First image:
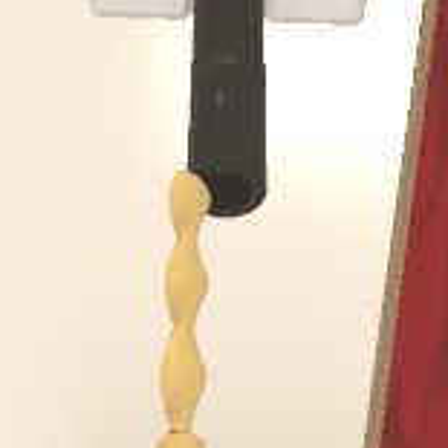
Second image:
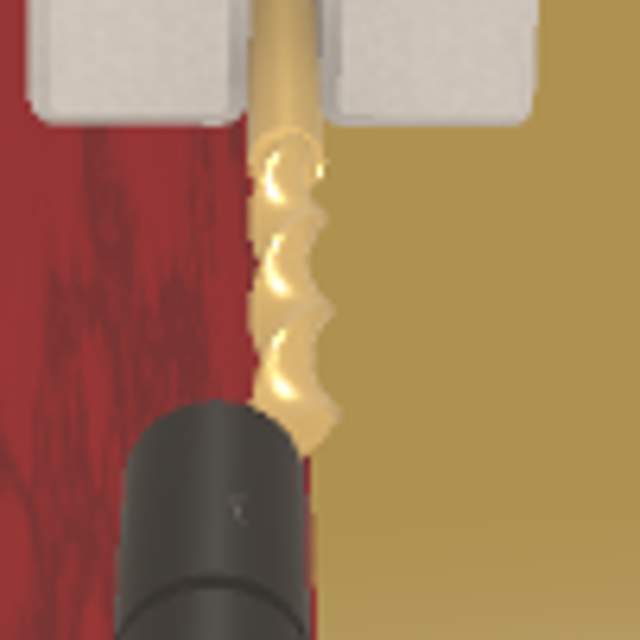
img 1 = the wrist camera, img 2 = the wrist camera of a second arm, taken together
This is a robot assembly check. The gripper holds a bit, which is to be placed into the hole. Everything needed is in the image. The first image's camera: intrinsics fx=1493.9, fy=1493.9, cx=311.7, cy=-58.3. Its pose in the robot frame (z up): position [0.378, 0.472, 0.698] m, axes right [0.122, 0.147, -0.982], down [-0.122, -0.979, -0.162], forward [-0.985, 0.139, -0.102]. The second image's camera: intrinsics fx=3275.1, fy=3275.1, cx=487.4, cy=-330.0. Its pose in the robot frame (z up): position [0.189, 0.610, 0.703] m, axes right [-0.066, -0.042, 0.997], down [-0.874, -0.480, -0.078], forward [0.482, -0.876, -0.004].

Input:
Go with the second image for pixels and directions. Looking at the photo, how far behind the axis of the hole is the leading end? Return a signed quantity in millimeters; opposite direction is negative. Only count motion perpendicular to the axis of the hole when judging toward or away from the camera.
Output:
-1.7
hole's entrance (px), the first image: (226, 190)
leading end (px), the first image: (190, 181)
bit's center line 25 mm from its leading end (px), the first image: (182, 400)
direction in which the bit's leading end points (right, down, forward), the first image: [-0.04, -0.62, 0.79]
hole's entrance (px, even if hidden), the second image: (214, 481)
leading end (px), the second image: (296, 439)
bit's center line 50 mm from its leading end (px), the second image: (281, 17)
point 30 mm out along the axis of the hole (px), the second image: (219, 193)
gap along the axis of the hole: 0.5 mm
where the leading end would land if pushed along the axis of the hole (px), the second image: (296, 445)
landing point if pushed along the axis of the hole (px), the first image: (190, 177)
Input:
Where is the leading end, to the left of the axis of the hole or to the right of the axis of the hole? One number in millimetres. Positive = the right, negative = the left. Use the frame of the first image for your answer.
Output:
-3.6
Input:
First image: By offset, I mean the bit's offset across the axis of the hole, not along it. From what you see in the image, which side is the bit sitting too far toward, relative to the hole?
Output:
The left
